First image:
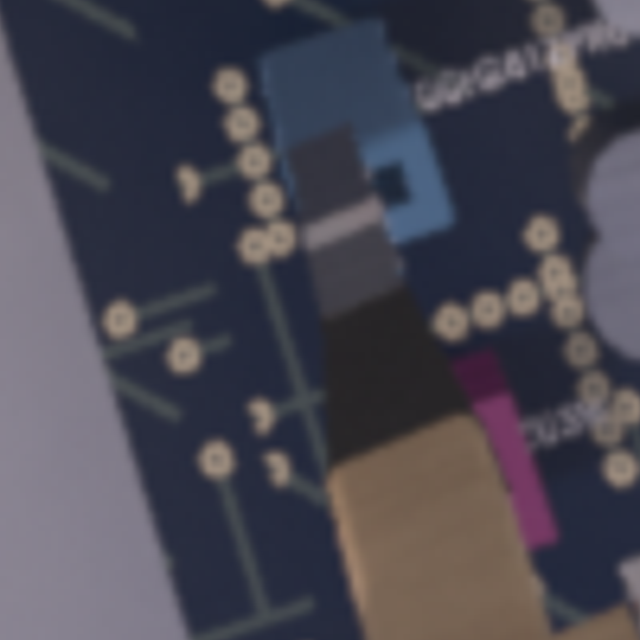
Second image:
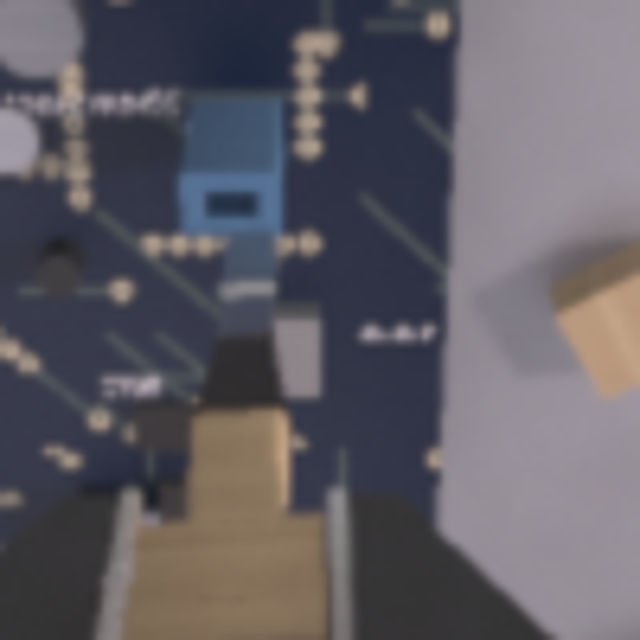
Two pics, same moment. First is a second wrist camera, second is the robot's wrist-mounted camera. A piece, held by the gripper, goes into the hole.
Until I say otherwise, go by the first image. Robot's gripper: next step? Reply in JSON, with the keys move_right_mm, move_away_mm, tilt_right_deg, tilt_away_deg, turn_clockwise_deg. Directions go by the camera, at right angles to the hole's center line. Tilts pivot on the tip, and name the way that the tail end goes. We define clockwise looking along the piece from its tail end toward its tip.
{"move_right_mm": 1.6, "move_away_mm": 2.7, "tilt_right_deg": 0, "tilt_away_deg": 0, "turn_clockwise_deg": 4}
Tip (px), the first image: (323, 149)
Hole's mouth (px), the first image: (368, 193)
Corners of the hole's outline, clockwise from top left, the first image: (322, 186), (401, 159), (414, 201), (335, 228)
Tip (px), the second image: (252, 239)
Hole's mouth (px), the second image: (231, 205)
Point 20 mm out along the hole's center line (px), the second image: (220, 340)
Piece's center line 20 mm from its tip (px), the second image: (244, 377)
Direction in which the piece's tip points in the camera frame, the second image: [0.00, -0.58, 0.82]
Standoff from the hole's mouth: 0.1 mm
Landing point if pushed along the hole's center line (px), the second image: (252, 238)
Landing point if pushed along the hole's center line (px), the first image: (322, 148)
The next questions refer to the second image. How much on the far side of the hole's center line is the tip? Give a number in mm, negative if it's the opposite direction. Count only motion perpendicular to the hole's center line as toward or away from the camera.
2.6
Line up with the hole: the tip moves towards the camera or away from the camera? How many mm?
2.6 mm towards
